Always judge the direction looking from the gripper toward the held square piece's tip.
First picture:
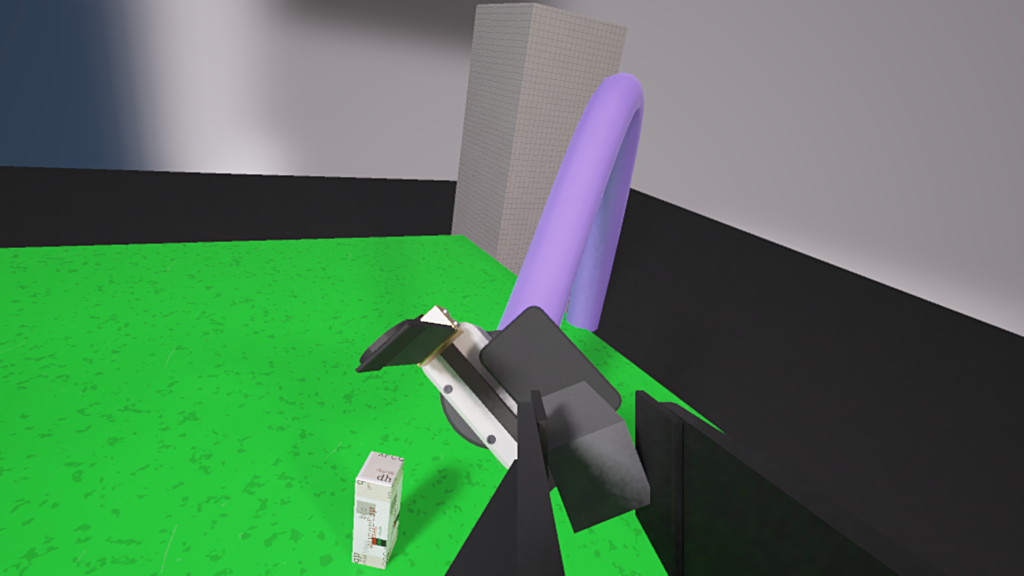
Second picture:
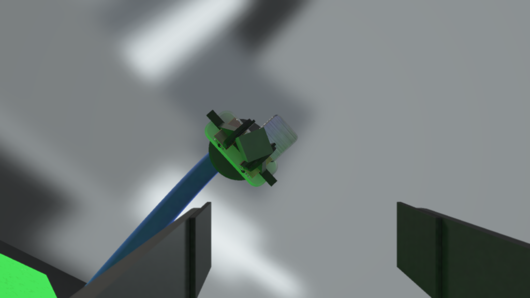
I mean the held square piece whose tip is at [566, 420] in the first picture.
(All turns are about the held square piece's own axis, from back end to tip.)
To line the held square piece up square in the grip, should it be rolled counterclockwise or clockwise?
clockwise

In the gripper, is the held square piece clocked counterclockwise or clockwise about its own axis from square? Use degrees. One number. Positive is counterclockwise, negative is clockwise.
21
